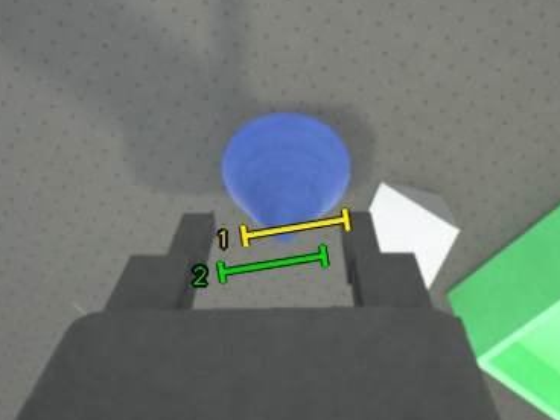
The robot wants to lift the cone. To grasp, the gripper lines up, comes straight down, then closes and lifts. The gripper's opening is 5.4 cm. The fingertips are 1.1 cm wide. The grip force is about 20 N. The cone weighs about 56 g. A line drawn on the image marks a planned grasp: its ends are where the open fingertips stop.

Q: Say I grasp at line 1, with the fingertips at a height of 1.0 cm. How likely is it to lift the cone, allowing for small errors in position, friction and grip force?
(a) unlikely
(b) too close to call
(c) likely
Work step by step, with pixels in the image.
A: Open fingertips: [244, 236] and [346, 219]
Way in: clear.
The fingers overlap it by 0.7 cm from their tips.
They only catch its edge, so the first finger pushes it aside.
Answer: a
